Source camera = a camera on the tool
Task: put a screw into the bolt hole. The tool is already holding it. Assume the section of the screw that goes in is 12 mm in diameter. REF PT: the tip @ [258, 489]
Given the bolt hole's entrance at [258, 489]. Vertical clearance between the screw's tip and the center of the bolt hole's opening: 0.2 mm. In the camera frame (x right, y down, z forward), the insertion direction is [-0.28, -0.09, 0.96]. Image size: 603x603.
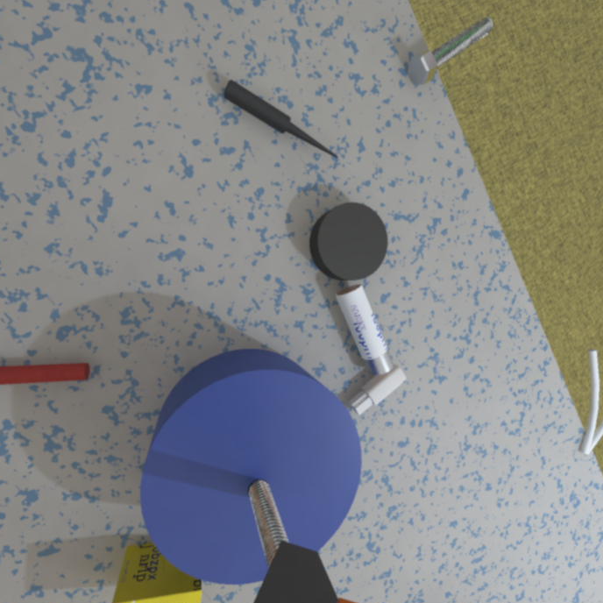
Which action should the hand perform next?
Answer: It's lined up and straight, so guide it straight in.
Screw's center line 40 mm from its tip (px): [274, 541]
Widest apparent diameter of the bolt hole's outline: 23 px
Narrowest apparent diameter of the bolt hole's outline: 19 px
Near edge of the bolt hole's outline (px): [255, 480]
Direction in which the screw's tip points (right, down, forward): [-0.28, -0.09, 0.95]
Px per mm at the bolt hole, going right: 1.8
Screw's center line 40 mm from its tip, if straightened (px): [274, 541]
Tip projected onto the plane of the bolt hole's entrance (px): [258, 489]
